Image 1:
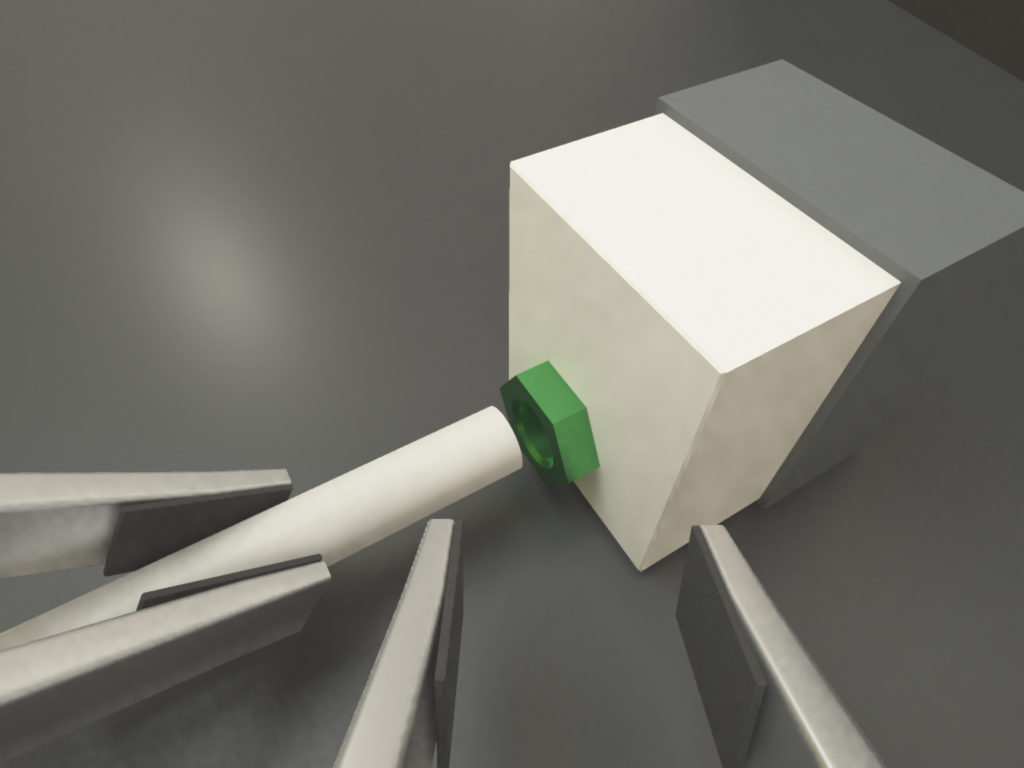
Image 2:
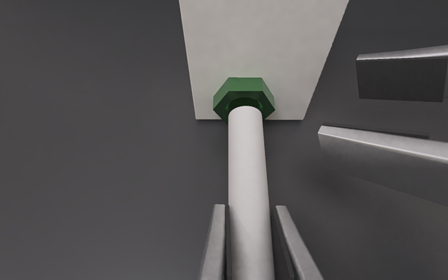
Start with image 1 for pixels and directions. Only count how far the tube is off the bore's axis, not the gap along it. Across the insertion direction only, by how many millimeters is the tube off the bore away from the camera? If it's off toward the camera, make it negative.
-4 mm

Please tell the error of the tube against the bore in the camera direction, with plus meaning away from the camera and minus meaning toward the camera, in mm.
-4 mm

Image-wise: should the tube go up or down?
Down

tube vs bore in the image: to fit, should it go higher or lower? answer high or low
low

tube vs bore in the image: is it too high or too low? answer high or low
high
